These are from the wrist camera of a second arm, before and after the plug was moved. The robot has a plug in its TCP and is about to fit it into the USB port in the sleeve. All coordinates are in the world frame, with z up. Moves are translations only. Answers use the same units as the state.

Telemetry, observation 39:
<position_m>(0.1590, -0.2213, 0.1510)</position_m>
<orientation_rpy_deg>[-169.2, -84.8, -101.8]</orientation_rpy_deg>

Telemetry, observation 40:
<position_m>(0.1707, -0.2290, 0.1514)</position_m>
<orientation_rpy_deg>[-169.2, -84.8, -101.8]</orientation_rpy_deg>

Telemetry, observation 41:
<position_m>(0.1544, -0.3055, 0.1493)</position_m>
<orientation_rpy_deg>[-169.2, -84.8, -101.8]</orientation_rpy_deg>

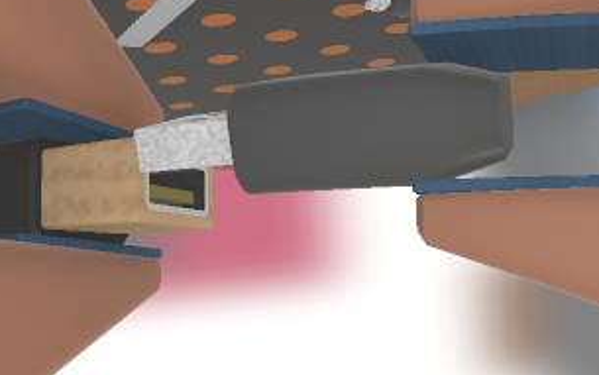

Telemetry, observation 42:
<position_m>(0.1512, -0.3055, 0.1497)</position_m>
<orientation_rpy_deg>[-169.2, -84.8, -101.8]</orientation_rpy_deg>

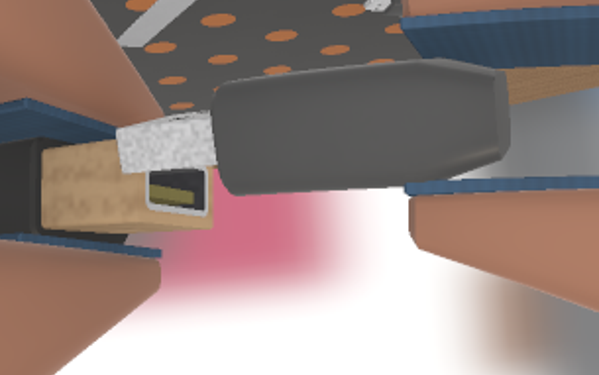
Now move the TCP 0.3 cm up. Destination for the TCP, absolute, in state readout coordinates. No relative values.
(0.1512, -0.3055, 0.1527)
